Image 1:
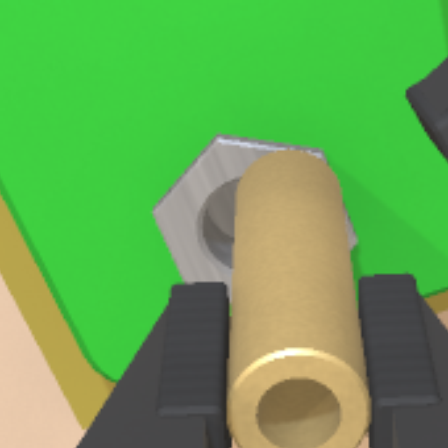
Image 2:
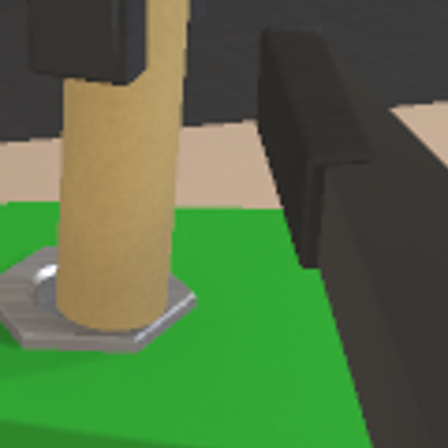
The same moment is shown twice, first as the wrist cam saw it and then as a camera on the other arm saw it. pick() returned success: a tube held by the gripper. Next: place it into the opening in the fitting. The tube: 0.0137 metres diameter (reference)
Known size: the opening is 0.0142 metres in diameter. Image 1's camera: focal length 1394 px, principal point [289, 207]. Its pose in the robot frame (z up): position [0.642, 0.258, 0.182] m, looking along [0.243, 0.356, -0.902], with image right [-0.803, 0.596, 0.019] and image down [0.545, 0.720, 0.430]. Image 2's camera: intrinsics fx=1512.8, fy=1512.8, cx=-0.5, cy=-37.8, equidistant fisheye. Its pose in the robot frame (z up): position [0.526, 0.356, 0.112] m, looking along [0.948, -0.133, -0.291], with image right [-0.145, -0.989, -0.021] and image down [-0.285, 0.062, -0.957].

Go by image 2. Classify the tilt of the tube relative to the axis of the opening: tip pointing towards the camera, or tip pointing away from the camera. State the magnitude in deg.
Away, 1°
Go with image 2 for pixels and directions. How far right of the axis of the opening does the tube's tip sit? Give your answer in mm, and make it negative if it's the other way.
+3
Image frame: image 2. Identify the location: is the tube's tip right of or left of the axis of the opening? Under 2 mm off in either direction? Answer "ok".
Right
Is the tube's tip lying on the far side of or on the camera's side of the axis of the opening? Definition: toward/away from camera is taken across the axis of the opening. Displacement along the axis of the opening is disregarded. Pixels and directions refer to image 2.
Camera's side
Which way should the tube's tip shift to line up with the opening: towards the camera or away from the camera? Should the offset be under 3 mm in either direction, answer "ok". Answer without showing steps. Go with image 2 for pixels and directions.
Away
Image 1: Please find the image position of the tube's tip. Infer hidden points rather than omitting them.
[288, 199]
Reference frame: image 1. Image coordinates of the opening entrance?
[255, 229]
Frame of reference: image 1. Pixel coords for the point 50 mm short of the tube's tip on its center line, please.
[297, 397]
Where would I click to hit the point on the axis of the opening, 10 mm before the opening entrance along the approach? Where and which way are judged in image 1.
[255, 264]
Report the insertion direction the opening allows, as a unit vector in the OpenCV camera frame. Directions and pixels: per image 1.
[-0.02, -0.43, 0.90]
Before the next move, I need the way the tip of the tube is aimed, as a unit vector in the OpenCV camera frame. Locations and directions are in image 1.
[-0.02, -0.39, 0.92]
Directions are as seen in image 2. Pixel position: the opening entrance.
[88, 289]
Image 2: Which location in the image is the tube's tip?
[111, 301]
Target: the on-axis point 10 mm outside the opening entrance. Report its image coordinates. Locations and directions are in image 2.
[88, 219]
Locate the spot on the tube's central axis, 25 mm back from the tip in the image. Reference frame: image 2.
[121, 116]
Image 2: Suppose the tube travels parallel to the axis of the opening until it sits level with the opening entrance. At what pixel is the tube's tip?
[110, 313]
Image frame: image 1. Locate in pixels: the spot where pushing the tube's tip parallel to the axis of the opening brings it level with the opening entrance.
[288, 193]
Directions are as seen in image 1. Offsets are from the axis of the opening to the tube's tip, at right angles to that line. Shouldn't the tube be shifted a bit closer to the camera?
No
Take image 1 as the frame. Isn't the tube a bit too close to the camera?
Yes
